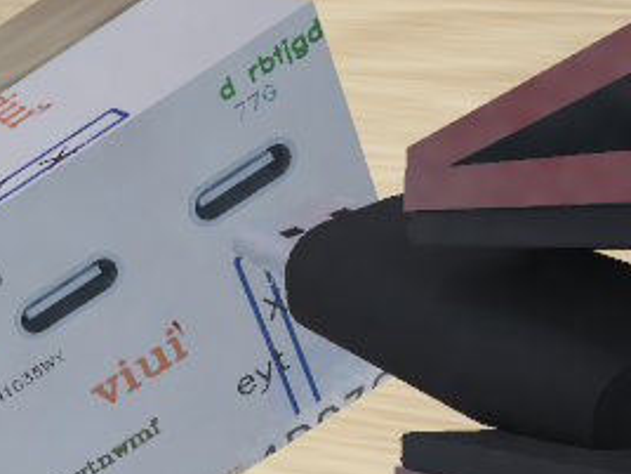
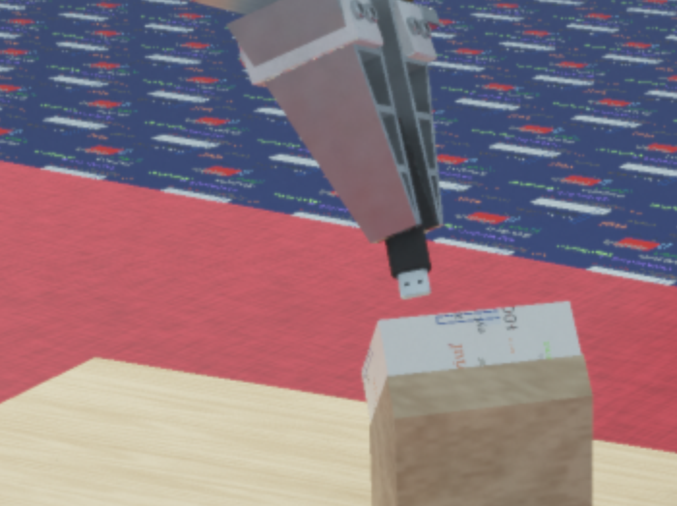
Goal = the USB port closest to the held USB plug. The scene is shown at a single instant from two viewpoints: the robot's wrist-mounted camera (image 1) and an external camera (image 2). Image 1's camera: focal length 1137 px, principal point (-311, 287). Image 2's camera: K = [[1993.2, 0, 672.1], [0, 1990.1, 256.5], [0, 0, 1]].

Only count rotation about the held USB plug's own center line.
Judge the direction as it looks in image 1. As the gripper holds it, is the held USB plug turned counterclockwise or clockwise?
counterclockwise

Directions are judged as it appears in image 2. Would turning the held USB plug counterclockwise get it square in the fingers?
yes

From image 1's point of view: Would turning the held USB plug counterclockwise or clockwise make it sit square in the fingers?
clockwise

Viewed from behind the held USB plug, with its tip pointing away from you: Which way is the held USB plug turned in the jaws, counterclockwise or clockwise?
counterclockwise
